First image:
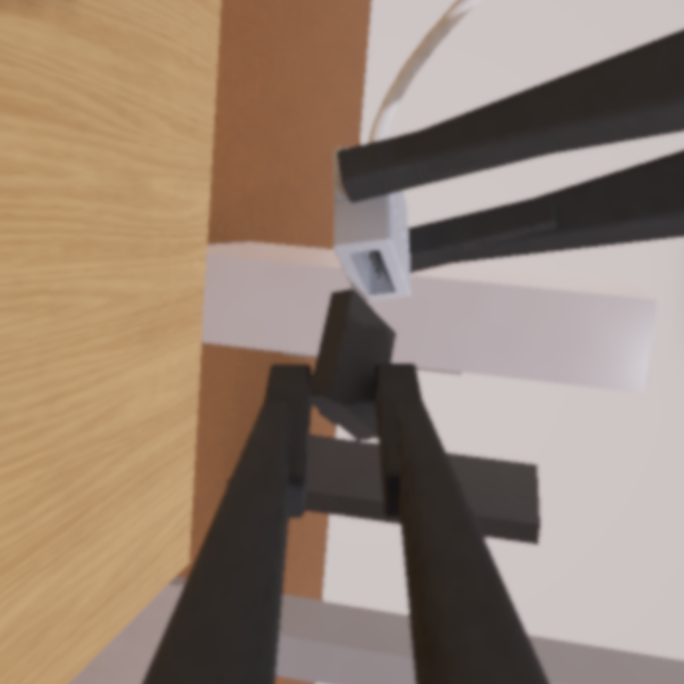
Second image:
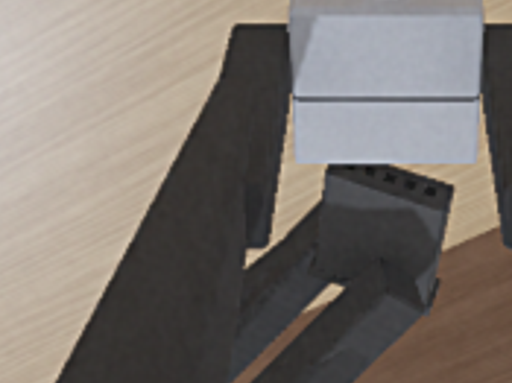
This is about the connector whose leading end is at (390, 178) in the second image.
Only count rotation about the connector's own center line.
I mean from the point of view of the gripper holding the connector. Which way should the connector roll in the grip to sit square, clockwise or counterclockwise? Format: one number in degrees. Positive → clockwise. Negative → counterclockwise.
31
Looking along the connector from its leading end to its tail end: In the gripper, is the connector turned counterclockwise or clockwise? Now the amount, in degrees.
Clockwise, 31 degrees
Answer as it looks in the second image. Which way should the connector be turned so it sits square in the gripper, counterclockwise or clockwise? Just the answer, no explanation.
Counterclockwise
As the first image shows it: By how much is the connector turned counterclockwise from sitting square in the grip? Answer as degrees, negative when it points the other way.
31
